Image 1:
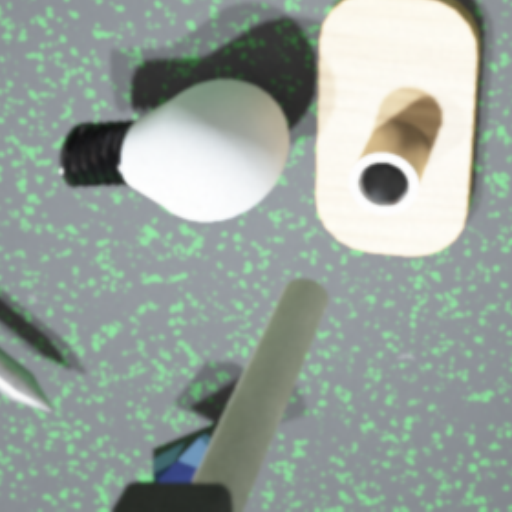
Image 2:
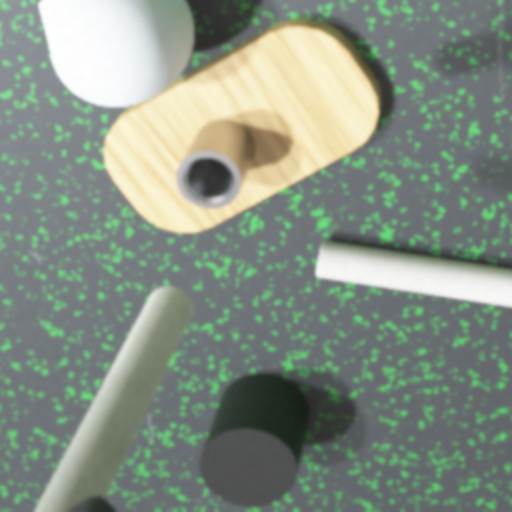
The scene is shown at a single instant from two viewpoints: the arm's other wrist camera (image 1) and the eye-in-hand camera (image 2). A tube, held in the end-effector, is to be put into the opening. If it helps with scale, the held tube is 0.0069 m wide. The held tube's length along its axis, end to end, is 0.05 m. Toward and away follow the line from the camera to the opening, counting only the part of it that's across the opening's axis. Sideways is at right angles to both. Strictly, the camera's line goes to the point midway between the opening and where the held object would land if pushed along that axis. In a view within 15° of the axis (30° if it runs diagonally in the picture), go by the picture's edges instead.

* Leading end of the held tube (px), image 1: (305, 297)
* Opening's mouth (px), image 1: (383, 184)
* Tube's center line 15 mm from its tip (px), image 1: (265, 386)
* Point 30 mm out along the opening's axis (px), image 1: (331, 301)
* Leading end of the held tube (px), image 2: (171, 305)
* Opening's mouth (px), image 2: (208, 180)
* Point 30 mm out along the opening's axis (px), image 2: (153, 293)
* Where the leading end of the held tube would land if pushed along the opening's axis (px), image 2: (239, 156)
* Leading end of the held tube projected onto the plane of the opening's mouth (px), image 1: (378, 145)
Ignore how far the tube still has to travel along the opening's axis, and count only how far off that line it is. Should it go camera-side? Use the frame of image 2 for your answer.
No.
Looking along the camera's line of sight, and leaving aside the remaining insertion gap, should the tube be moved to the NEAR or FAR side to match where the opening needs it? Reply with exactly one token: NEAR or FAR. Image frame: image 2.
FAR
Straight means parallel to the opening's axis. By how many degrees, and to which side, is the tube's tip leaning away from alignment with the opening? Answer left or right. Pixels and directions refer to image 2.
2 degrees, right
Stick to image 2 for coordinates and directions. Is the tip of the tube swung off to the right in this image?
Yes.
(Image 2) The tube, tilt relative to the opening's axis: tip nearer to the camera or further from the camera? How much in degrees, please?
3 degrees nearer
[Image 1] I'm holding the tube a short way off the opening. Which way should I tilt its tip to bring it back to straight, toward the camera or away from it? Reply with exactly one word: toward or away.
away
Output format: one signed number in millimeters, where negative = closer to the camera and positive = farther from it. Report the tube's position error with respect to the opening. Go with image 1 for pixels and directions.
-7.2
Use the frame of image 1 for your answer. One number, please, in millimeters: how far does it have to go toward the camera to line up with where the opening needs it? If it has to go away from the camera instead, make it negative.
-7.2 mm
